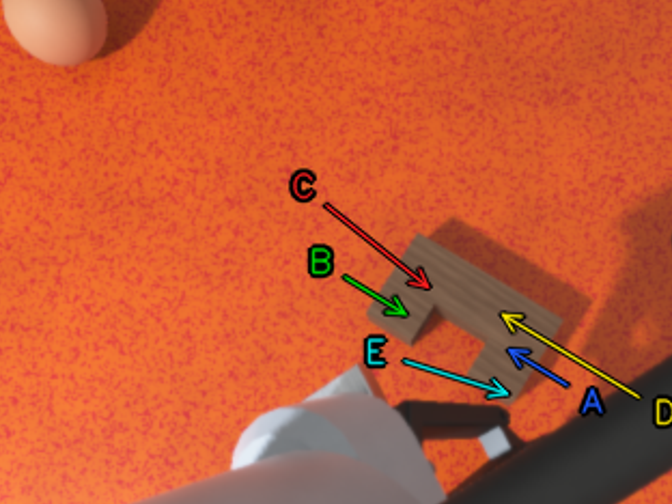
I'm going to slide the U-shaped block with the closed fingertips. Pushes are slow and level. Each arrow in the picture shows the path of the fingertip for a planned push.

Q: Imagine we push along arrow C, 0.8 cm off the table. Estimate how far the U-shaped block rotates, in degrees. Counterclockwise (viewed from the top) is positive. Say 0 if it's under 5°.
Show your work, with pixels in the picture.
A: The push goes from (326, 205) to (427, 286).
In the picture, it goes mostly right.
The center of mass is at (466, 316).
The push's line passes through the center of mass.
Pushing right, through the center of mass, slides it with almost no turn.
Answer: 0
